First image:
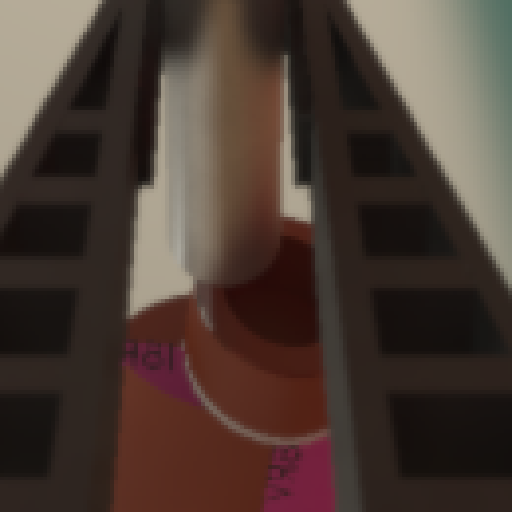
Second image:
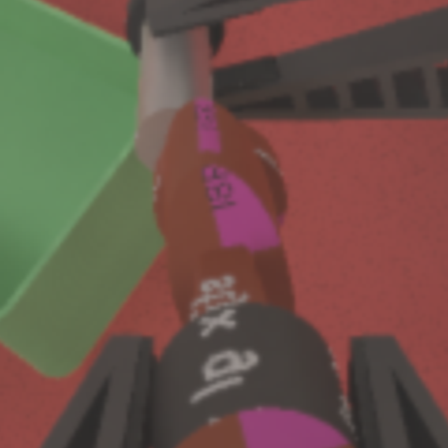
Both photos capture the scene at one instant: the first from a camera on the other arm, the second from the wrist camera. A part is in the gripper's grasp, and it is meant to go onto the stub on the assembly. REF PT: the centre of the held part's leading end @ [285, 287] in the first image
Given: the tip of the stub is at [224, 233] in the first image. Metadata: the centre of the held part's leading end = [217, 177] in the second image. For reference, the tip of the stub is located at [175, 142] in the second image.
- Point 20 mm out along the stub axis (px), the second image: [175, 213]
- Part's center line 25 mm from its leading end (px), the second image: [227, 252]

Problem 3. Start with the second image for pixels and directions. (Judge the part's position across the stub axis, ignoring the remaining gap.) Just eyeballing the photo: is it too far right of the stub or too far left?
It's too far right.

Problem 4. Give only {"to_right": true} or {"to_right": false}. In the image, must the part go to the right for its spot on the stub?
{"to_right": false}
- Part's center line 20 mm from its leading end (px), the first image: [261, 415]

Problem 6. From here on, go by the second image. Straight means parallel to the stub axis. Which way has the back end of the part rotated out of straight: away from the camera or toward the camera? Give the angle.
Toward the camera, 8.1°

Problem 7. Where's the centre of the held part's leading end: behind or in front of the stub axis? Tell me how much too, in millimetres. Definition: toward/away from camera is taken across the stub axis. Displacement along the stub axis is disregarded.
5.9 mm behind

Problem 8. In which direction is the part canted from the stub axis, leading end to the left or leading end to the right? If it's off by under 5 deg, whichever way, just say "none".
none

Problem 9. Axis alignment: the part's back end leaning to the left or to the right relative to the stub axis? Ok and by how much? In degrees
1.6 deg right
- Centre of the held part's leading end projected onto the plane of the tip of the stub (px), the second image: [216, 170]
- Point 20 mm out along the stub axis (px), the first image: [224, 351]
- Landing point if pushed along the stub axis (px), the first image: [285, 274]
